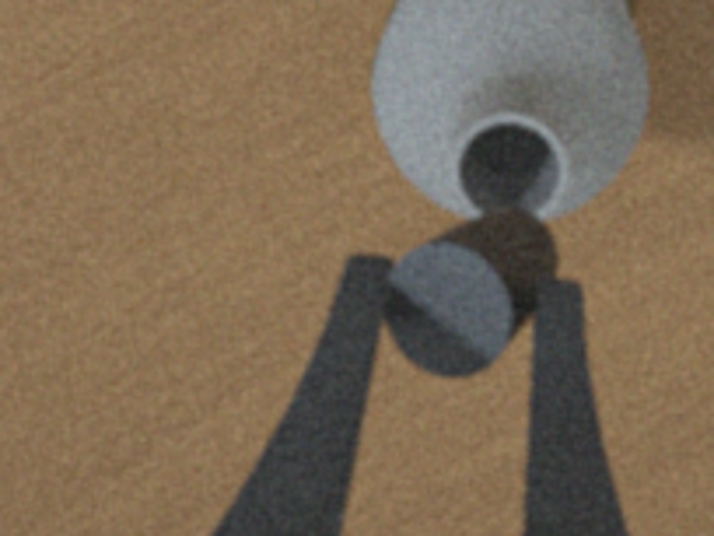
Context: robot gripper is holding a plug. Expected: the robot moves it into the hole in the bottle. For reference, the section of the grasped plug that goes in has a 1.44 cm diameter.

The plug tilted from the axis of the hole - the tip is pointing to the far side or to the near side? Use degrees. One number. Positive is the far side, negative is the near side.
4
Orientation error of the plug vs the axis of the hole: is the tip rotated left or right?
Right
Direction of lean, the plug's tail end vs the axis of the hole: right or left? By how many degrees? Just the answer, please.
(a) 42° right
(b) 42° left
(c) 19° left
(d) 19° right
c
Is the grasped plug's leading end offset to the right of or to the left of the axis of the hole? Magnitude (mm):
Right, 1 mm
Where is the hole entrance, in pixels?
(508, 171)
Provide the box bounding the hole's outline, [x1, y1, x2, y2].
[458, 122, 559, 220]
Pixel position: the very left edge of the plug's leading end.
(467, 249)
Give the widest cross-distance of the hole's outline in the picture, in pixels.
101 px
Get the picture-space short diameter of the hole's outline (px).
97 px
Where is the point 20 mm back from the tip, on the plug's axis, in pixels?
(454, 304)
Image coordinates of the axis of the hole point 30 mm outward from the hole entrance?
(507, 242)
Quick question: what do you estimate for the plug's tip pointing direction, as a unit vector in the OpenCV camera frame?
[0.35, -0.08, 0.93]
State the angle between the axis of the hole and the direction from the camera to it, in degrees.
17°
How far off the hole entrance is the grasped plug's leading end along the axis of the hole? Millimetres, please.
35 mm
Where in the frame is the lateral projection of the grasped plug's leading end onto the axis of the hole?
(507, 257)
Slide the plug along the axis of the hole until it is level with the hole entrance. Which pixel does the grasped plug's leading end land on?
(513, 169)
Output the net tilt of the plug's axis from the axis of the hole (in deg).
19°
